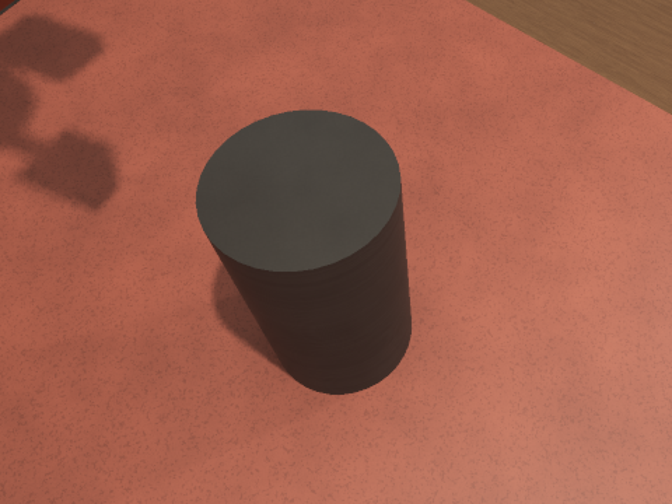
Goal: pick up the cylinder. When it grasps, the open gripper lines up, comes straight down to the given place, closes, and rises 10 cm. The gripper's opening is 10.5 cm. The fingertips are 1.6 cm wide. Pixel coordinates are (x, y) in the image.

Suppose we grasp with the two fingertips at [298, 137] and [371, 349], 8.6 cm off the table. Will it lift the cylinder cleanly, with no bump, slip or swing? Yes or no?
Yes
